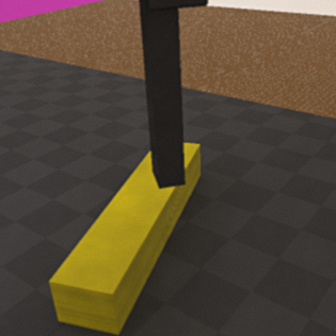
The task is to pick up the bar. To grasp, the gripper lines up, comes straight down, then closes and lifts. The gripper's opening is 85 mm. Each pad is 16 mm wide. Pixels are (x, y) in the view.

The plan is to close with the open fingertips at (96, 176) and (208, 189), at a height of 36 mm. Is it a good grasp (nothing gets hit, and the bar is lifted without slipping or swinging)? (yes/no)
no
